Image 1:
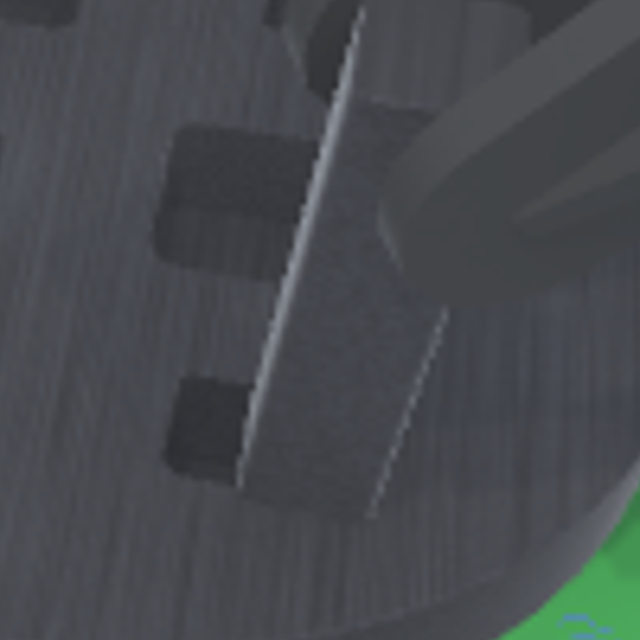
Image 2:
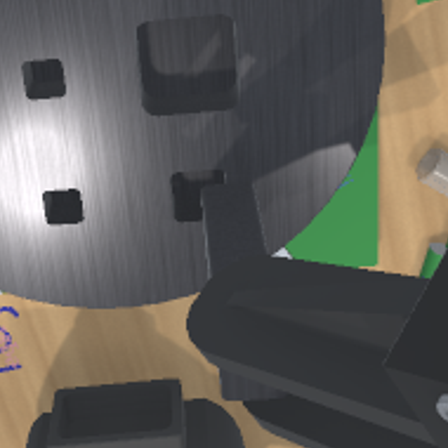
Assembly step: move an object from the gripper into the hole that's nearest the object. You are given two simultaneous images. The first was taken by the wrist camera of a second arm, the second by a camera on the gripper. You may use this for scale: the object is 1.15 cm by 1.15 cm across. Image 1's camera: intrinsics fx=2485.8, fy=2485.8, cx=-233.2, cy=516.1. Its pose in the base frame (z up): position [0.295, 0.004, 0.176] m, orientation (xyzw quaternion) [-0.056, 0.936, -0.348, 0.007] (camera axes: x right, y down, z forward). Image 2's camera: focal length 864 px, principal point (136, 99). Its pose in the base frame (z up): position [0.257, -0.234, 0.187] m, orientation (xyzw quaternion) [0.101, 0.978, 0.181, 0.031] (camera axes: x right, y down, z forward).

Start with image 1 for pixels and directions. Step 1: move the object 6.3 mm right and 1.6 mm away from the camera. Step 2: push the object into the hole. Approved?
Not yet. That move goes the wrong way. Tilt the object's back end 7 degrees away from the camera, pivoting on its leading end. Move the object 6.3 mm left and 1.6 mm away from the camera. Then push it straight in.

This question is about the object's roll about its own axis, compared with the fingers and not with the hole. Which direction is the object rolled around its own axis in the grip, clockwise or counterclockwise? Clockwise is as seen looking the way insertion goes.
Clockwise
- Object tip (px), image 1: (310, 458)
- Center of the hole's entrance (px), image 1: (239, 433)
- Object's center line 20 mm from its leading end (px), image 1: (357, 312)
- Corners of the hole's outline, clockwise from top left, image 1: (176, 372), (315, 396), (305, 498), (160, 472)
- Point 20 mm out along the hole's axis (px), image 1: (281, 265)
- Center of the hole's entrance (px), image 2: (199, 196)
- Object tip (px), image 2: (228, 204)
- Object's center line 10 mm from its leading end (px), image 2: (232, 233)
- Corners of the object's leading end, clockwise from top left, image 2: (200, 184), (254, 180), (255, 224), (203, 228)
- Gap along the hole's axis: 0.9 mm
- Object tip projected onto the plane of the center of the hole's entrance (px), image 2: (228, 203)
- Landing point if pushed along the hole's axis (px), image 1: (308, 465)
